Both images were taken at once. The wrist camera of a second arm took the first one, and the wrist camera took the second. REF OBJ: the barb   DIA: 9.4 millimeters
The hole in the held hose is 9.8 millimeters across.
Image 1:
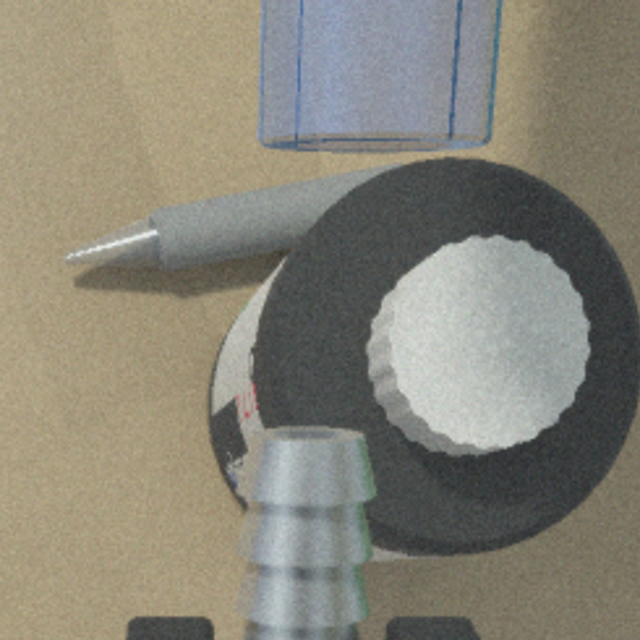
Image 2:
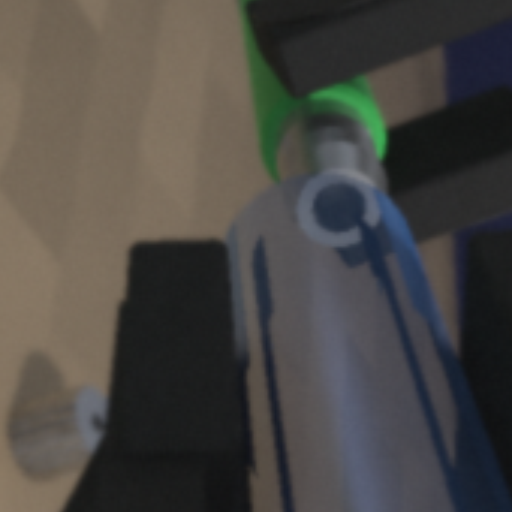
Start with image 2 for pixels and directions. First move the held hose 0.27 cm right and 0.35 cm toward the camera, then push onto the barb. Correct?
No. That move goes the wrong way. Shift the held hose 0.27 cm right and 0.35 cm away from the camera. Then push it straight on.
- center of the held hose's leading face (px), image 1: [372, 145]
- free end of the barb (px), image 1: [308, 434]
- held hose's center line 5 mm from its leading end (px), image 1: [377, 58]
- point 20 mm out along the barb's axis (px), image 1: [319, 102]
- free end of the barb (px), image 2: [339, 207]
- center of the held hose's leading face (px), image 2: [316, 262]
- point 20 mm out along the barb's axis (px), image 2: [365, 308]
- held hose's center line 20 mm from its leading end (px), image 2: [345, 389]
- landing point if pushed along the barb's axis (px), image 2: [299, 178]
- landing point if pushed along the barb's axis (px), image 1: [359, 429]

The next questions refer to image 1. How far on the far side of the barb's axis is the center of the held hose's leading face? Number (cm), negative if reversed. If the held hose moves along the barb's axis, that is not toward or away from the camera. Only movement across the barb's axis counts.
+0.29

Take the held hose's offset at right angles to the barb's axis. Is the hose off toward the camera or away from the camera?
away from the camera
